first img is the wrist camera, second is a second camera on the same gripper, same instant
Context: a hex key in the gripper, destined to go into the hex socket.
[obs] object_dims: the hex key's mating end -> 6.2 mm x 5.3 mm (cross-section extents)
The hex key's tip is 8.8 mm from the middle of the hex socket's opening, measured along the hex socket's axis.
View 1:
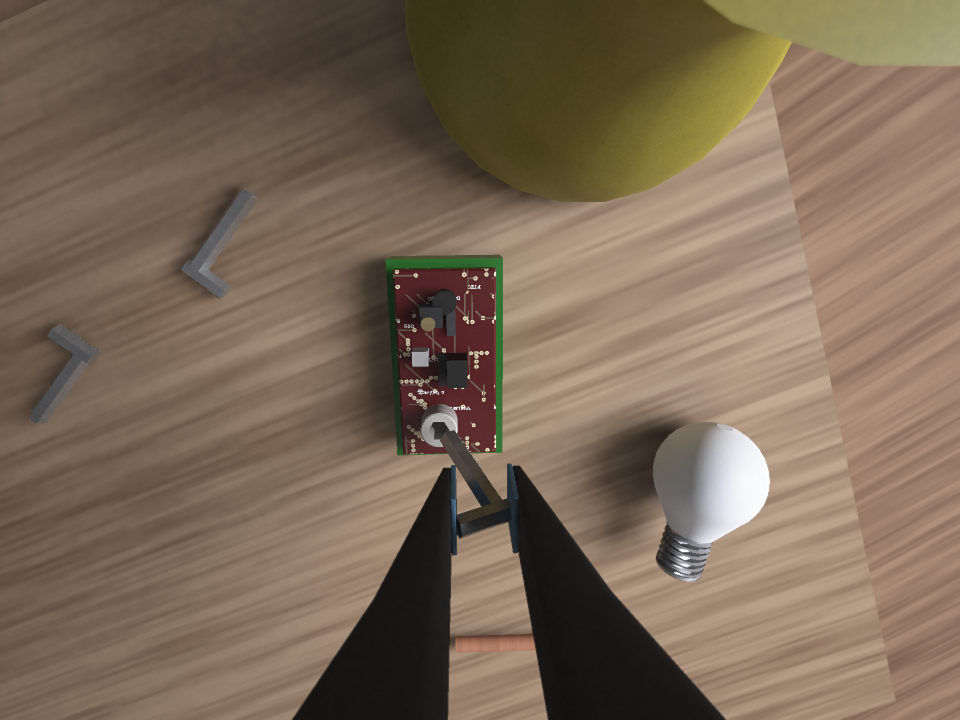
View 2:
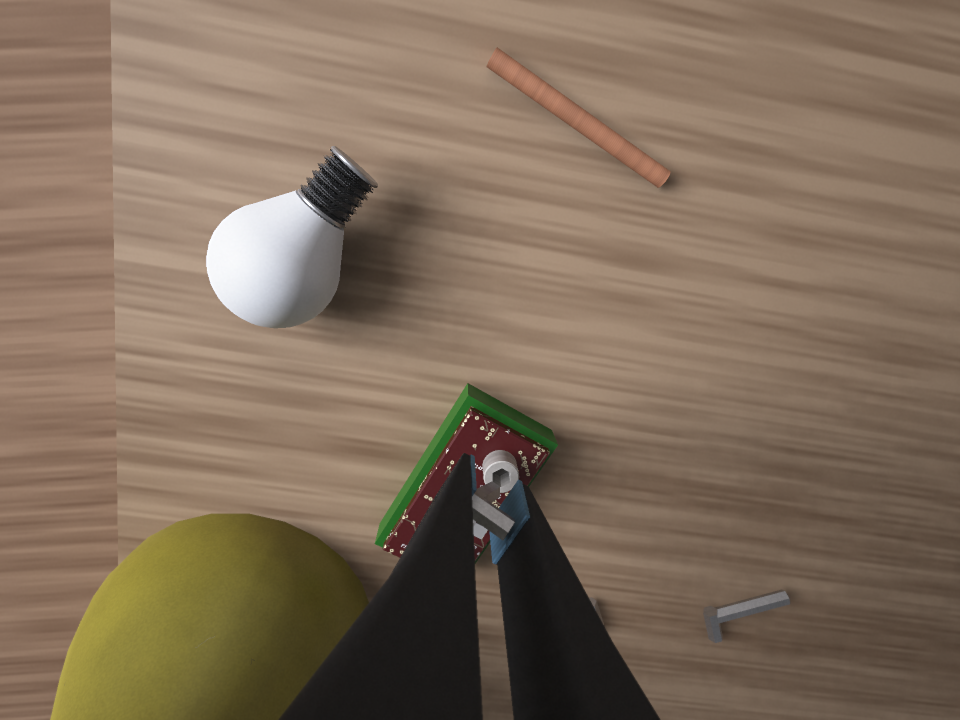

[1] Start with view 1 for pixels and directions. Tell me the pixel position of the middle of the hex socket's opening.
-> (438, 430)
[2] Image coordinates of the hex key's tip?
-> (448, 437)
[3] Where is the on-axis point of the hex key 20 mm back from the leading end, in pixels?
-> (477, 480)
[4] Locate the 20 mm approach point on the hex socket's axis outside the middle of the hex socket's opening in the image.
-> (436, 459)
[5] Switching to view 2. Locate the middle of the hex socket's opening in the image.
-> (501, 477)
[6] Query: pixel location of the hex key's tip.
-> (491, 491)
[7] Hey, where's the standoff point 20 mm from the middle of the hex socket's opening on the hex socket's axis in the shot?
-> (506, 511)
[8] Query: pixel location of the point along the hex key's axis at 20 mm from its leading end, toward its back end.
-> (480, 498)
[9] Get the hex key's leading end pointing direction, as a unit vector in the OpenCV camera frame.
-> [0.18, 0.15, 0.97]
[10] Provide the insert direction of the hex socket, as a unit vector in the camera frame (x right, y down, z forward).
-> [-0.04, -0.28, 0.96]
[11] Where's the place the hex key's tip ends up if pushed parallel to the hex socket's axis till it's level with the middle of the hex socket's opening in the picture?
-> (490, 477)
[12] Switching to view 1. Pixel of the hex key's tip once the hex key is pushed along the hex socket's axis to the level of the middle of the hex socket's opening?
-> (449, 425)
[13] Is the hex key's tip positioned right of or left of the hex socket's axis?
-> right
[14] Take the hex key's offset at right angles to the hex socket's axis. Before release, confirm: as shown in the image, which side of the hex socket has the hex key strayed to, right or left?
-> Right
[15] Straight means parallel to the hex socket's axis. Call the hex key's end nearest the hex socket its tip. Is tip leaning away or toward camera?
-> toward
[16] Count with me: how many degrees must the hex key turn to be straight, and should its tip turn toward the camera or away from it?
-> 13.4 degrees, away from the camera.
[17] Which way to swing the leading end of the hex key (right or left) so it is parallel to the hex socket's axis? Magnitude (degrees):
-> right, 24.7 degrees
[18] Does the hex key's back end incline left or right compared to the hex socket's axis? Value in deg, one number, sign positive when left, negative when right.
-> -24.7
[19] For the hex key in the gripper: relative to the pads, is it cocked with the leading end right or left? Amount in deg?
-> left, 23.4 degrees
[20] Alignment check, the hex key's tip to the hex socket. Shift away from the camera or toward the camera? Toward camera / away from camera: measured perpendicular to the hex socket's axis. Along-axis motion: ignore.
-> away
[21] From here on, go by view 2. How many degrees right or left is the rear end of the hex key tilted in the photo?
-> 9.0° left.
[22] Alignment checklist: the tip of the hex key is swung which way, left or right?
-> right
